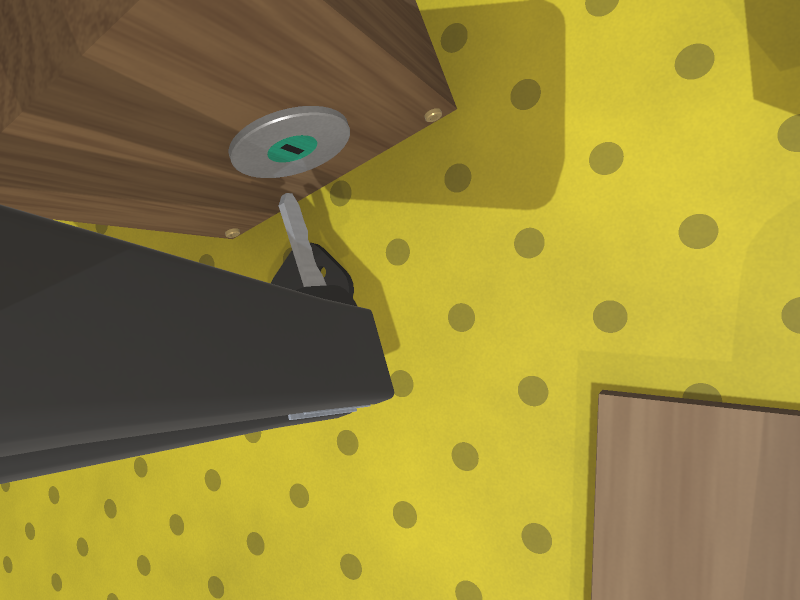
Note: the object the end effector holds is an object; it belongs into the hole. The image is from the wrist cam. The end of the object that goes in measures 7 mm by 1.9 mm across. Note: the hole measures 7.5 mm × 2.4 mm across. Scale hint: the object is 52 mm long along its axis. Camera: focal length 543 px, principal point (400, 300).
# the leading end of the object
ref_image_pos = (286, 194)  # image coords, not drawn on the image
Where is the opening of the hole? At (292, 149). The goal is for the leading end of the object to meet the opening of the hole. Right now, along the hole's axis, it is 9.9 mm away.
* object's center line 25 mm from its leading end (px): (316, 286)
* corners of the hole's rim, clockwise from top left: (279, 148), (286, 143), (305, 150), (298, 154)
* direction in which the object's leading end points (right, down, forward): [-0.31, -0.94, 0.11]
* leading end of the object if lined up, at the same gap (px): (304, 184)
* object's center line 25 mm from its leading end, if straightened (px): (316, 285)
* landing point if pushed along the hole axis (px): (275, 160)

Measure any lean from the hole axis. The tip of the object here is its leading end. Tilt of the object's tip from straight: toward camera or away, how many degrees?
Toward, 2.2°

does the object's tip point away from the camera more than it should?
no

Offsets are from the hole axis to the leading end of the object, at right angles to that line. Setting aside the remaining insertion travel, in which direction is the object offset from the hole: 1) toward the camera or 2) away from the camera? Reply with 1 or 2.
2

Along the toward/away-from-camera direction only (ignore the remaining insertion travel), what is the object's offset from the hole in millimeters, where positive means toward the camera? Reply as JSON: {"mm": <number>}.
{"mm": -3}
